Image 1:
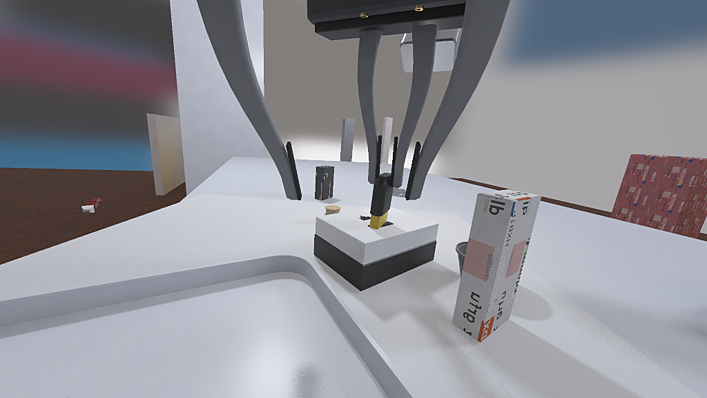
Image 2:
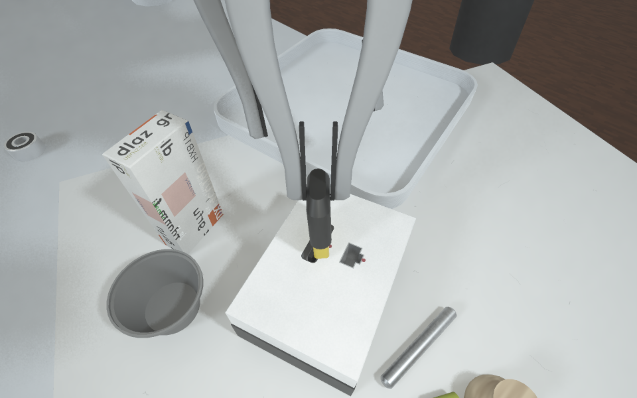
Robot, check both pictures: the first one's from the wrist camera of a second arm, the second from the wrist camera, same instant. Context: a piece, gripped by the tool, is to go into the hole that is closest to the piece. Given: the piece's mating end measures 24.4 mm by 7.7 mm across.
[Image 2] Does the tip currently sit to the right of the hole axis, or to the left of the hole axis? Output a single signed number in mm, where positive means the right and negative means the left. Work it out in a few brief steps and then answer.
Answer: Tip at [321, 238], hole at [318, 241]
Gap along the axis ≈ 0.9 mm
Pushed straight in, it lands at [321, 239]
Its miss has a component of 3.4 px to the right
Scale that way ≈ 1.9 px/mm
Offset = 3.4 / 1.9 = 1.8 mm
Final answer: 1.8
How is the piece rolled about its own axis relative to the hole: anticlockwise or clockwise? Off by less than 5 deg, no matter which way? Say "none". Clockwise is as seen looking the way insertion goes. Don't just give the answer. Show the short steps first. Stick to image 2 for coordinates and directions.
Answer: Across its tip, its midline runs from [314, 238] to [328, 238]
Matched to the hole, that would run from [314, 236] to [328, 241]
So it's rolled about 26° anticlockwise
Final answer: anticlockwise
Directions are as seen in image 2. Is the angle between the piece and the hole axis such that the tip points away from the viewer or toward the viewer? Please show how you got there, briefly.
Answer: Tip at [321, 238]
30 mm back along its center line: [318, 201]
If it were straight, that would be at [322, 204]
The difference has a component of 2.6 px away from the viewer
At about 1.75 px/mm, that's 2.6 / 1.75 = 1.5 mm
Its top leans asin(1.5 / 30) = 3° that way, so its tip points toward the viewer
Final answer: toward
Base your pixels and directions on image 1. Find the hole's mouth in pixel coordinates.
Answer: [380, 224]
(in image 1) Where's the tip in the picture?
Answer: [378, 223]
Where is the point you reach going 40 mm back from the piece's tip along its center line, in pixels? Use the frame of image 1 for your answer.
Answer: [385, 177]
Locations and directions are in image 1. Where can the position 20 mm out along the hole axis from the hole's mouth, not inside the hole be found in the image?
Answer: [383, 201]
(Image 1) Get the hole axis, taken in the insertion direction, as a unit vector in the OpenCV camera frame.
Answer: [-0.08, 0.97, 0.23]
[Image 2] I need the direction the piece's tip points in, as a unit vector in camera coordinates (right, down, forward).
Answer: [0.05, 0.65, 0.76]
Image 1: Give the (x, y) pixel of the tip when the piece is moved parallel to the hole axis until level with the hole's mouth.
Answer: [378, 224]
